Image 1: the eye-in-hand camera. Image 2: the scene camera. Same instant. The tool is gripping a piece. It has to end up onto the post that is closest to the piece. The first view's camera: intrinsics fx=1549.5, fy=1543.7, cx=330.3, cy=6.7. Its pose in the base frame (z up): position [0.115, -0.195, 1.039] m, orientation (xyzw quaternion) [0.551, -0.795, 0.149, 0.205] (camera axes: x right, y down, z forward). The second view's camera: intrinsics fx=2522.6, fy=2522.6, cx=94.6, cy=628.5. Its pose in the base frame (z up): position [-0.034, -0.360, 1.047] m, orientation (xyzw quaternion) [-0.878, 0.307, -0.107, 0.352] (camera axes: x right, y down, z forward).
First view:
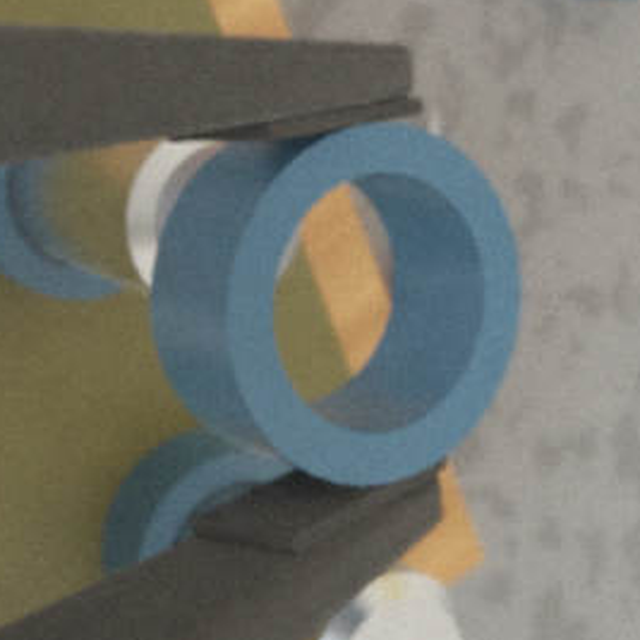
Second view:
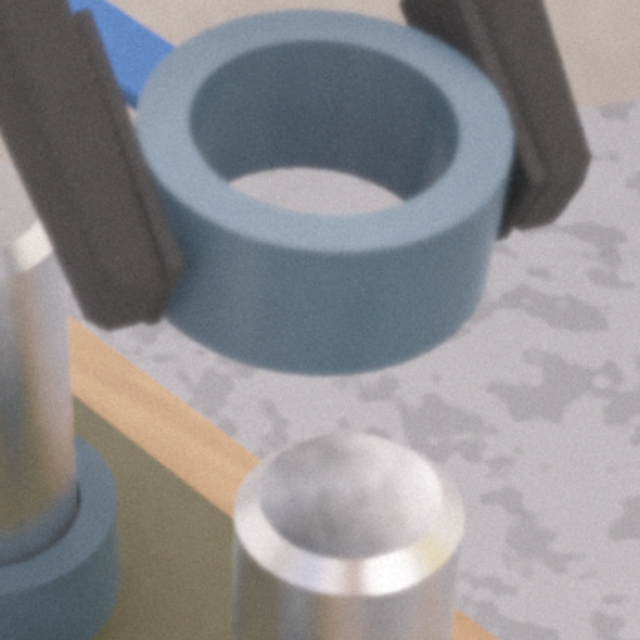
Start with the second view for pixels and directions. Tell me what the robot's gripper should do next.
Swing the piece's rear end 3° left and 3° away from the camera, pivoting on its leading end. Move the piece 4.3 mm right and 2.9 mm towards the camera. Then push it straight on.
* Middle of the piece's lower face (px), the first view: (296, 284)
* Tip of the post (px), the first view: (226, 218)
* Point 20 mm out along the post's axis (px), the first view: (323, 243)
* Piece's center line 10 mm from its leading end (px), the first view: (363, 298)
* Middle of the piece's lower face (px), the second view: (308, 253)
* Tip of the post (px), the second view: (349, 495)
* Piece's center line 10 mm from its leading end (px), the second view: (320, 152)
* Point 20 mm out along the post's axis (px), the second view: (361, 311)
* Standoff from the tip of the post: 23.2 mm
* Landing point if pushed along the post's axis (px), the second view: (299, 469)
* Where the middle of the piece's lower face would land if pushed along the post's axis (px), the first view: (185, 250)

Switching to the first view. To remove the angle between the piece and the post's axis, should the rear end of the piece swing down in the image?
Yes

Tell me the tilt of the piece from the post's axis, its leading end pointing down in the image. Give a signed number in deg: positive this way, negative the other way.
3
